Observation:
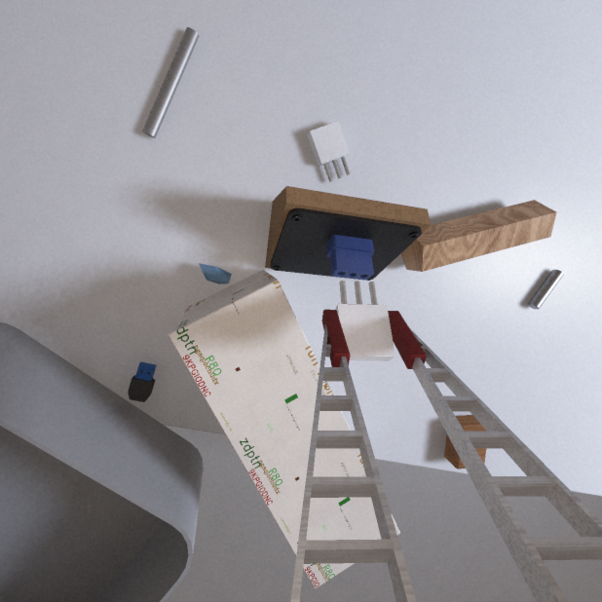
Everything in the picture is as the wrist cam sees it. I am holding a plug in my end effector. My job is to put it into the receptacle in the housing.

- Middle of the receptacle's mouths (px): (352, 275)
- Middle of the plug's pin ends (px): (356, 282)
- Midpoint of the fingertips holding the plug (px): (360, 316)
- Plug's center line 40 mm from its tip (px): (365, 355)
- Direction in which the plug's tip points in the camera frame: [0.01, -0.87, 0.49]
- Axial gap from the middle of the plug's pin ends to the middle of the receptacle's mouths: 19 mm
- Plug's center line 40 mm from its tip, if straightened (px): (365, 356)
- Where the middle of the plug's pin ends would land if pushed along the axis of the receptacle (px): (353, 251)

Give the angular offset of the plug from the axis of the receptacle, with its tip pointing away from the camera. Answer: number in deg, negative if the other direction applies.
3

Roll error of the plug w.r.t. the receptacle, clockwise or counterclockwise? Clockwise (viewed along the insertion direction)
Counterclockwise

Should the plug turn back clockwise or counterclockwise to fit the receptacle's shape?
clockwise

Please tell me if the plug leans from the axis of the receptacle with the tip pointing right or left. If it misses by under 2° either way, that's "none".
none

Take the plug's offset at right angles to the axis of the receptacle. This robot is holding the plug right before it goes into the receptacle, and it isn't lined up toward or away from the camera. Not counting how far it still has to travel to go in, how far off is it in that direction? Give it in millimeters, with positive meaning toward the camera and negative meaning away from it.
+30 mm

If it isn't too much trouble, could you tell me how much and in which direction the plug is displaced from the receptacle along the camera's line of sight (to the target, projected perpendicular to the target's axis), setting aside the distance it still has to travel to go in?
30 mm toward the camera

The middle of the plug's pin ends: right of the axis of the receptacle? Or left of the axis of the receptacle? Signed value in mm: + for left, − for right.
-2

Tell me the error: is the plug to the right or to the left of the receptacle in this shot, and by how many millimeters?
To the right, 2 millimeters
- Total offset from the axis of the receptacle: 30 mm
